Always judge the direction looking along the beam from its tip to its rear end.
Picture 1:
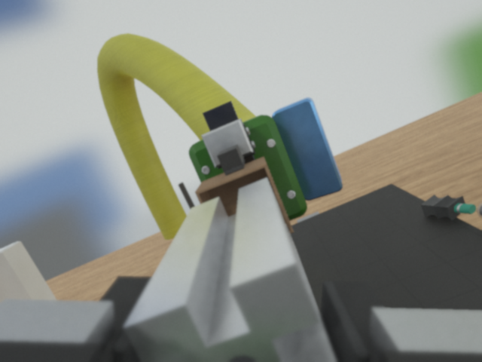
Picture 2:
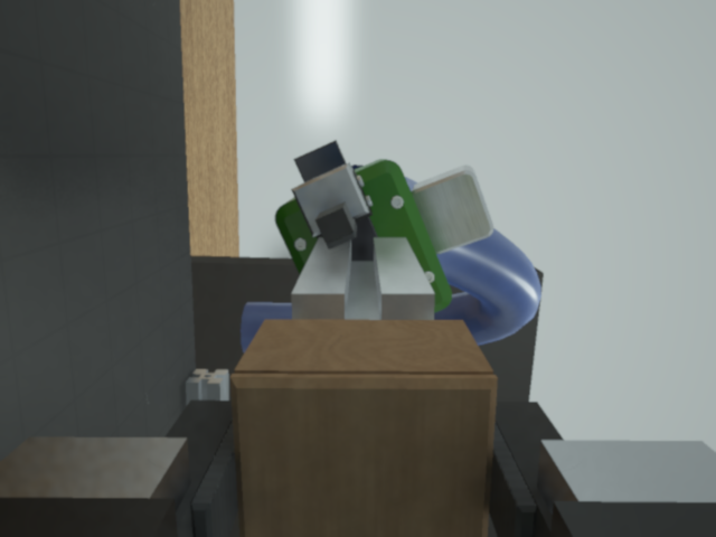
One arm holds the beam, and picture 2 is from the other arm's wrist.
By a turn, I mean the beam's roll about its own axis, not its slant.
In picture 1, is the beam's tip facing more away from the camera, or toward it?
Away
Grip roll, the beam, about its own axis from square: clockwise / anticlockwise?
Clockwise
